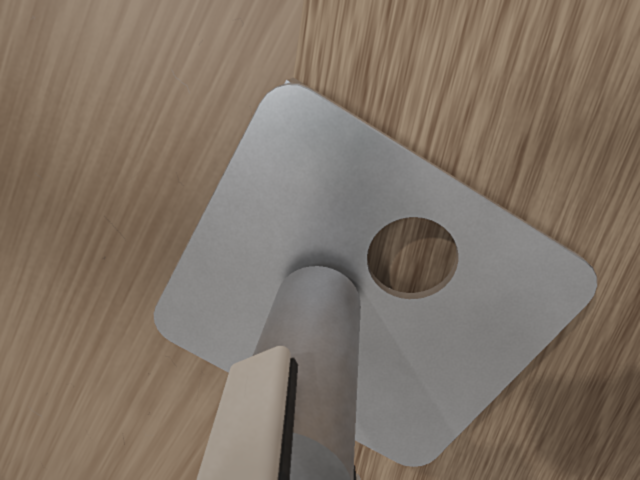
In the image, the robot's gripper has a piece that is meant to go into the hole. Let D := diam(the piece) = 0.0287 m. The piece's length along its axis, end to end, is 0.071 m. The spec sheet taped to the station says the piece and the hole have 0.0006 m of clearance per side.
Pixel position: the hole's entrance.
(412, 259)

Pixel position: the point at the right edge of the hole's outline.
(458, 261)

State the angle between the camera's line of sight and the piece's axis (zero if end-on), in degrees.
30.6

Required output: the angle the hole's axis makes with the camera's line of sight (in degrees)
24.9

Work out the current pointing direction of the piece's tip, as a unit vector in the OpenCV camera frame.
[0.10, -0.38, 0.92]

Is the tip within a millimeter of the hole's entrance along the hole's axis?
no

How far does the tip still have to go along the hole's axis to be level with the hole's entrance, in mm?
6.2 mm

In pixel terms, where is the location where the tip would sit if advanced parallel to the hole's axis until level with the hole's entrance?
(319, 295)

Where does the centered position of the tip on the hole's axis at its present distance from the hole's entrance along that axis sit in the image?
(413, 267)

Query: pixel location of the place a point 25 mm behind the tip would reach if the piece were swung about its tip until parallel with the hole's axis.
(308, 348)

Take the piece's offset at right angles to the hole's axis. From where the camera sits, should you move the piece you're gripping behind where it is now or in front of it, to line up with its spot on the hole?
In front

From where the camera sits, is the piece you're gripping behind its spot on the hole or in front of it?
Behind

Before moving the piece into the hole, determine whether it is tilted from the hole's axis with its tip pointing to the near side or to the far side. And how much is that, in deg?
0.0°
